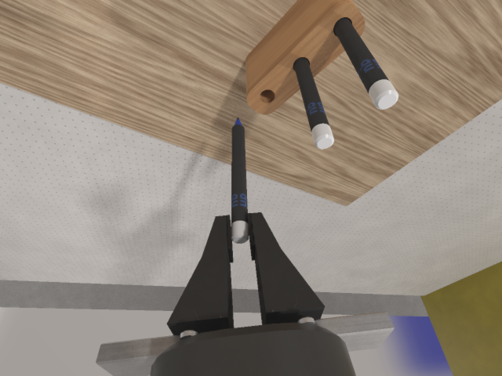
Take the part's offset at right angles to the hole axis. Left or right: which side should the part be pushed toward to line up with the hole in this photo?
right

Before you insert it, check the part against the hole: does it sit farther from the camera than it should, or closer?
Farther
